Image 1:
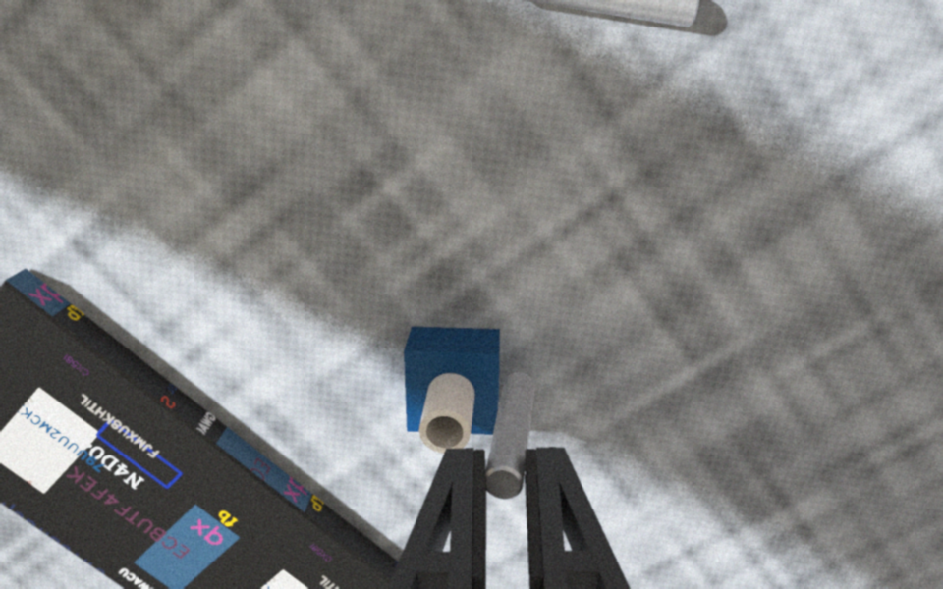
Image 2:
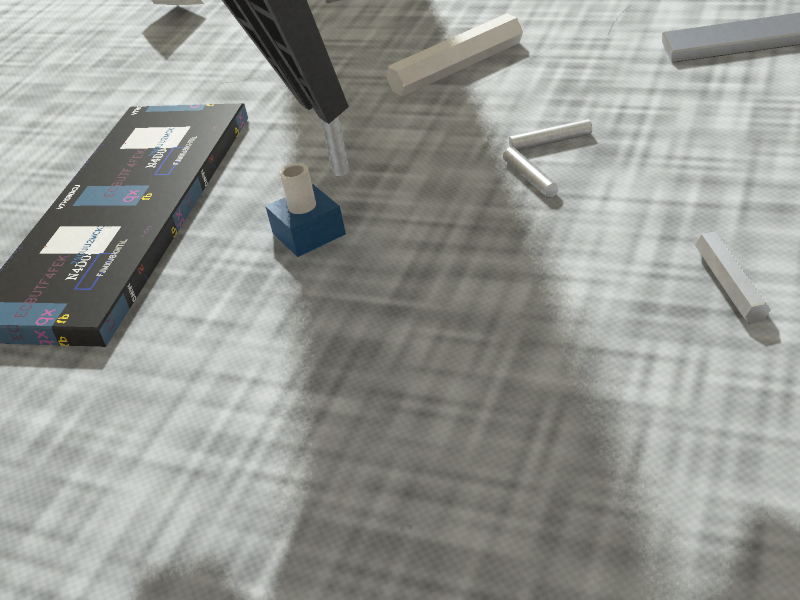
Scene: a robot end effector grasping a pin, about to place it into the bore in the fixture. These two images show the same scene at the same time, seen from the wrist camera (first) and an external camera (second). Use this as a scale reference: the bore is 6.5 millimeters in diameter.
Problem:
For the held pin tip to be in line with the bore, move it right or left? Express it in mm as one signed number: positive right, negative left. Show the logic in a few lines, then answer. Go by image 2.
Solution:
Tip at [341, 173], bore at [293, 171]
Gap along the axis ≈ 0.3 mm
Pushed straight in, it lands at [341, 174]
Its miss has a component of 46.1 px right
Scale that way ≈ 3.31 px/mm
Offset = 46.1 / 3.31 = 13.9 mm
Final answer: -13.9
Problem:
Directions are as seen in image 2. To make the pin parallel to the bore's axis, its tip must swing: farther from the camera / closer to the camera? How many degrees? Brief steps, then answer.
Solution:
If it were straight, the pin would be seen about 59° from end-on
It's seen about 64° from end-on
Its tail end leans 64 - 59 = 5° farther from the camera, so its tip points closer to the camera
Final answer: 5° farther
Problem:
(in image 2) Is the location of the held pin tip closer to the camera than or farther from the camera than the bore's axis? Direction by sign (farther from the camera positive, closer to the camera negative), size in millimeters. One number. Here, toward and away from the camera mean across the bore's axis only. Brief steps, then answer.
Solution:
Image 2: tip at [341, 173], bore at [293, 171]
Image 1: tip at [519, 385], bore at [444, 432]
Let g be the gap along the axis, d the offset away from image 2's camera, and s the offset to the right in image 2
s ≈ 13.9 mm
In image 2 it looks -3.8 mm out along the axis: 0.87 g + 0.5 d - 0.01 s = -3.8
In image 1 it looks 10.9 mm across the axis (right is positive): -0.97 d + 0.23 s = 10.9
Solving: g = 0.4 mm, d = -7.9 mm
Final answer: -7.9
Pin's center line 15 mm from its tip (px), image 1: [511, 432]
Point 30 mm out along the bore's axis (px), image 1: [423, 556]
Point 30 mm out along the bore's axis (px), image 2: [271, 82]
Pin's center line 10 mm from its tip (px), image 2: [335, 143]
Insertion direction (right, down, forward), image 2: [0.15, 0.78, 0.61]
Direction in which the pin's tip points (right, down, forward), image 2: [0.16, 0.82, 0.55]
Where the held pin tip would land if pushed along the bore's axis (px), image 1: [519, 384]
